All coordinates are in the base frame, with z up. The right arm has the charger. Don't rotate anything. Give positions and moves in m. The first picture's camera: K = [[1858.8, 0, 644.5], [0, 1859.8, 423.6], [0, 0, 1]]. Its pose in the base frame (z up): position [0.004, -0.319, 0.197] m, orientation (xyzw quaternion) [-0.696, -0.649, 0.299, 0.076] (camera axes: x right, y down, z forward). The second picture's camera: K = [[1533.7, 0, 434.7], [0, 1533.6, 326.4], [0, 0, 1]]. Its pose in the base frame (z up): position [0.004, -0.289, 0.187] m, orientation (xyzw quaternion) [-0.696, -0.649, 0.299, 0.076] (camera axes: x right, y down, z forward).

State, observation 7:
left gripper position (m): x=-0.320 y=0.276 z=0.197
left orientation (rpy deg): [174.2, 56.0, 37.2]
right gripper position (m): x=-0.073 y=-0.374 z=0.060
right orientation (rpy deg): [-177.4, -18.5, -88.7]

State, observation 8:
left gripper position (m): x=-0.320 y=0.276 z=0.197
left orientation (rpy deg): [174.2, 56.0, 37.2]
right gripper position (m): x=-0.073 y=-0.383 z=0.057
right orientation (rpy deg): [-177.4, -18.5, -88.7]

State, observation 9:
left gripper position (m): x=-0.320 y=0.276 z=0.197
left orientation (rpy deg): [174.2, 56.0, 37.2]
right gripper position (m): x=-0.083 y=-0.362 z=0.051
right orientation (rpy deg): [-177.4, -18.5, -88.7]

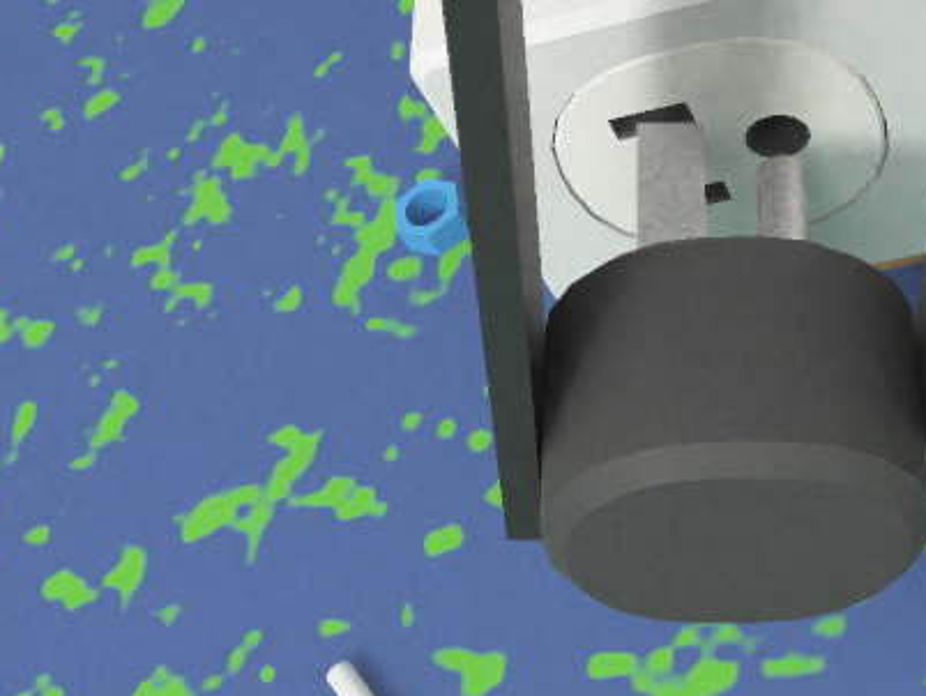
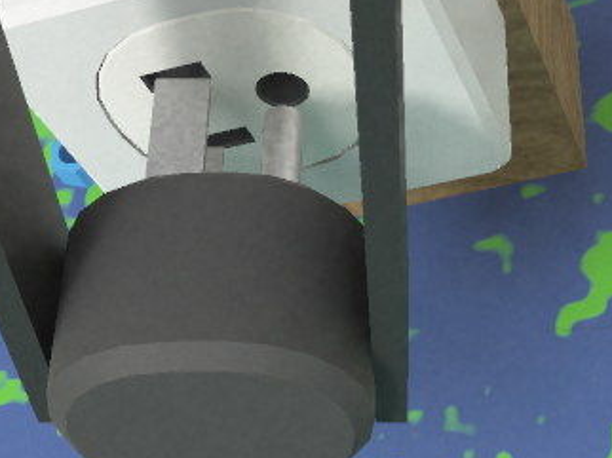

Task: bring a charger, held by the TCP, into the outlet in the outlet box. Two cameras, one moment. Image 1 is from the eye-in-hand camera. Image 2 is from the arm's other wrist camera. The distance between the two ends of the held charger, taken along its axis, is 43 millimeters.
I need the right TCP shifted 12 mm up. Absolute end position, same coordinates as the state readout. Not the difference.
x=-0.083 y=-0.362 z=0.063

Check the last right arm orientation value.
[-177.4, -18.5, -88.7]

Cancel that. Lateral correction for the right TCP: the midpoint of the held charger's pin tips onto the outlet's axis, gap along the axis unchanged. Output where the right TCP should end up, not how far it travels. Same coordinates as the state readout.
x=-0.083 y=-0.362 z=0.050
